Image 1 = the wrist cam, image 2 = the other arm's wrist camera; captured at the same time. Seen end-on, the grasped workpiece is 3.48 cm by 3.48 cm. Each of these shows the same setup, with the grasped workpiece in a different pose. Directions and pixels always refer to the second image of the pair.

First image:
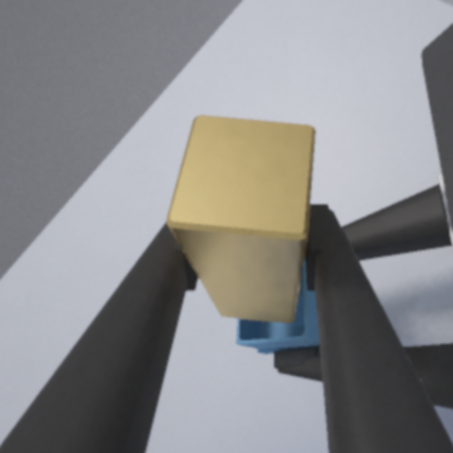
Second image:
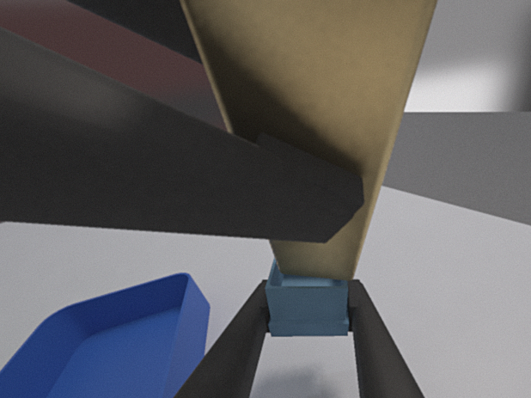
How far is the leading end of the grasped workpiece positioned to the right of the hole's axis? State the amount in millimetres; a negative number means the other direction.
6.0
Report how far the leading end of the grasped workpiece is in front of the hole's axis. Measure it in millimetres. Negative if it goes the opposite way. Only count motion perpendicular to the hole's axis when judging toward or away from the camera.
0.6
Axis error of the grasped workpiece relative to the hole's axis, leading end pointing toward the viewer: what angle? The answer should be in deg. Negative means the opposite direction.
-26
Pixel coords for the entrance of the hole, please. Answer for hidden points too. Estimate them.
(309, 263)
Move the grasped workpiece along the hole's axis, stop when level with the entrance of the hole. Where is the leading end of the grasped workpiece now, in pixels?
(320, 263)

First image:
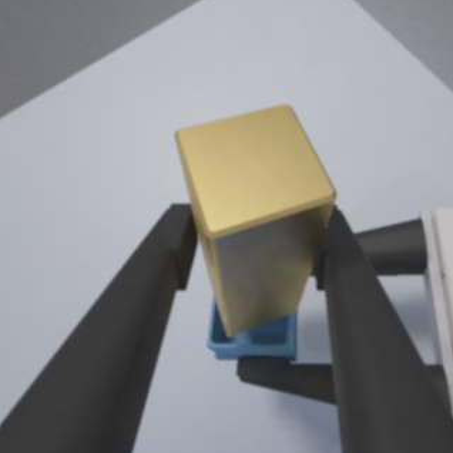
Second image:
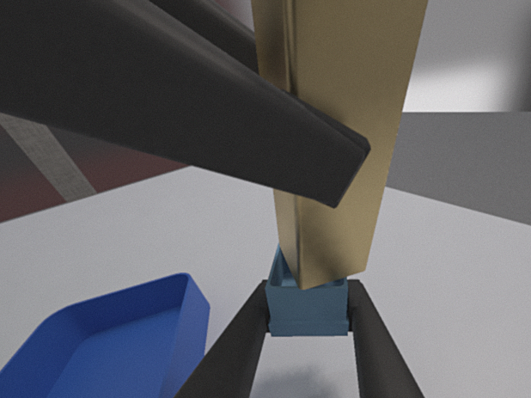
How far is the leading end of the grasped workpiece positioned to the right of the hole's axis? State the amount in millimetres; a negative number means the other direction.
6.2
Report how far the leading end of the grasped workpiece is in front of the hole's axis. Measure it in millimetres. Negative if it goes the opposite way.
0.8
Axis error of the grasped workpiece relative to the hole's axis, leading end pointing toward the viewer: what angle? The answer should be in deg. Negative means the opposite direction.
-8
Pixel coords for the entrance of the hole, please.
(309, 263)
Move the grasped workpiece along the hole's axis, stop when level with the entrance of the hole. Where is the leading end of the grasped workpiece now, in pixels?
(321, 263)

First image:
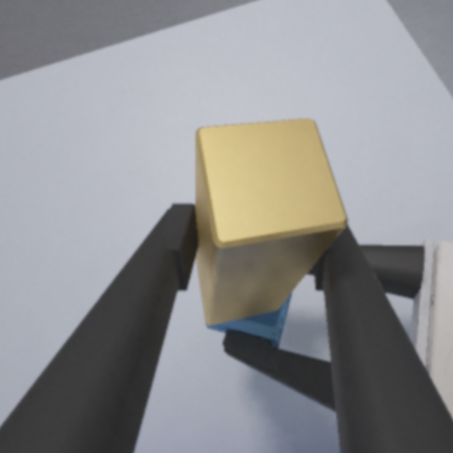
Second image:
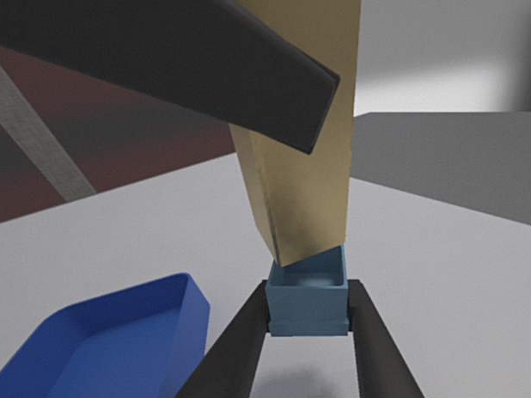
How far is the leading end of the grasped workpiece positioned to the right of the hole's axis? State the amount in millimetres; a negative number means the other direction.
-3.9
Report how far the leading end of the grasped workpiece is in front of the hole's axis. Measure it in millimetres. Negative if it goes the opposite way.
-5.8
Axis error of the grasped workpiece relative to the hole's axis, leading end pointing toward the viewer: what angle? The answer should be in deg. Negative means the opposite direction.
-9
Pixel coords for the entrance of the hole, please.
(309, 263)
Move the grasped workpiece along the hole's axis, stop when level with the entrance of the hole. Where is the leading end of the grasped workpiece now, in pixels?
(301, 257)

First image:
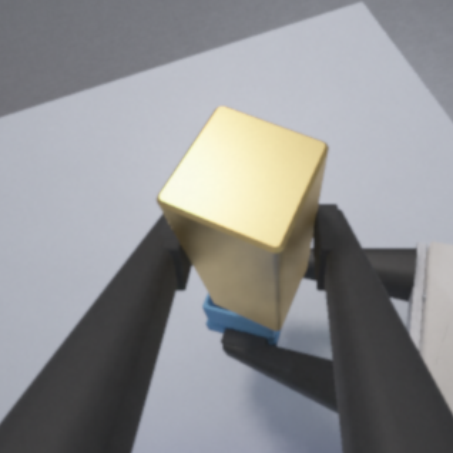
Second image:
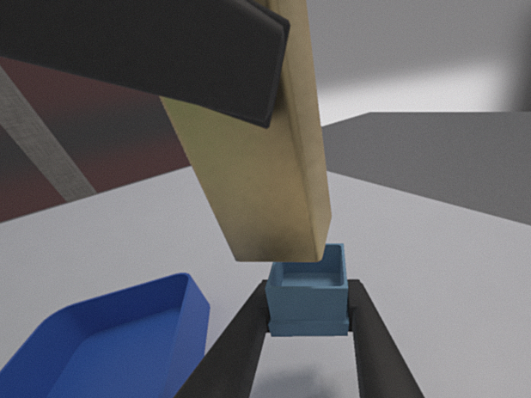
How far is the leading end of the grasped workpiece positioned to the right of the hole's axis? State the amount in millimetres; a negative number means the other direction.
-8.8
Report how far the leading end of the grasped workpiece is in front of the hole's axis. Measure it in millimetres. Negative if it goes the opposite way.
9.4
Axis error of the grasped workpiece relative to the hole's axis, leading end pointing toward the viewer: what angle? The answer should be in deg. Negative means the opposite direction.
-2
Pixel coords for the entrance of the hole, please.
(309, 263)
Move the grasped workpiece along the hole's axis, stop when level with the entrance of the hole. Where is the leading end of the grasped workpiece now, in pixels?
(292, 276)

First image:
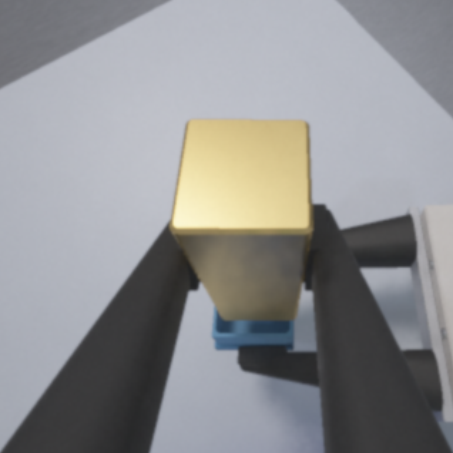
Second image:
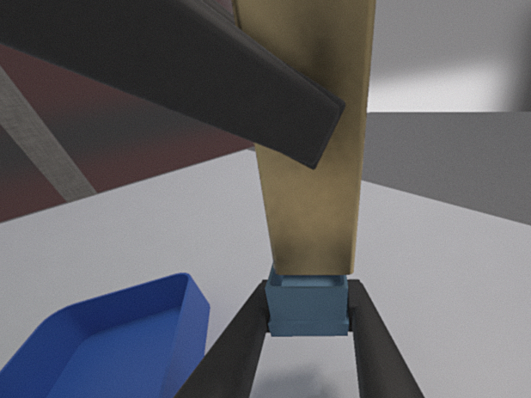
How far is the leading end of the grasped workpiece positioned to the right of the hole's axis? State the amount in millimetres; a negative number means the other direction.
3.5
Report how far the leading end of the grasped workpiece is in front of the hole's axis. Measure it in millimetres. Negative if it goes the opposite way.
3.6
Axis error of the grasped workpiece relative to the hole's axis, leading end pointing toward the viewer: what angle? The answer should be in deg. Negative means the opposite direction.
1
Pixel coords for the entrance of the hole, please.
(309, 263)
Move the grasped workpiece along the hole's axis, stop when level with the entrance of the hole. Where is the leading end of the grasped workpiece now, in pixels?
(316, 267)
